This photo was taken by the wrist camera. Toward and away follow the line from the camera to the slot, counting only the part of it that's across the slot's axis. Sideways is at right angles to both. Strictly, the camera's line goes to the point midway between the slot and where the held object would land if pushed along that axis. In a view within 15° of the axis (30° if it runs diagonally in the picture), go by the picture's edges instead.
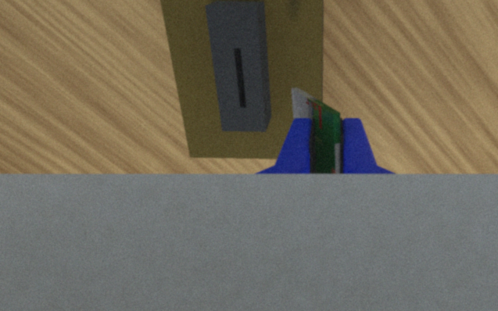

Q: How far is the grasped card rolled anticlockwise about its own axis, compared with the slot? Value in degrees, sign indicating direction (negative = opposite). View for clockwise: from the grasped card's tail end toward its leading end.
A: 1
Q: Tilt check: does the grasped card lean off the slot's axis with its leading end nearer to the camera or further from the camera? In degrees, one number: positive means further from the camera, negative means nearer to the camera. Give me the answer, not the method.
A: 19
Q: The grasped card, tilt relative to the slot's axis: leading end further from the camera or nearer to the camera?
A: Further
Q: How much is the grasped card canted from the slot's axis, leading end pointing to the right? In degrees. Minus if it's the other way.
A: -20
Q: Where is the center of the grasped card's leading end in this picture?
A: (296, 120)
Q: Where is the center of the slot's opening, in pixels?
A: (240, 79)
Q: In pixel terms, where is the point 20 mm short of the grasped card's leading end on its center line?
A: (319, 140)
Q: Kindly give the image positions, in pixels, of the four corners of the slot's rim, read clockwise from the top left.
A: (233, 48), (240, 48), (246, 107), (240, 107)
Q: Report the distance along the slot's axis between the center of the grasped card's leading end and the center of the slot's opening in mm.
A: 18.8 mm
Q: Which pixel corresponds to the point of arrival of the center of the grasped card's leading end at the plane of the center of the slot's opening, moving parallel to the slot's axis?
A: (300, 100)
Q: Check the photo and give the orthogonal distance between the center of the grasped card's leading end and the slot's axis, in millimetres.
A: 25.1
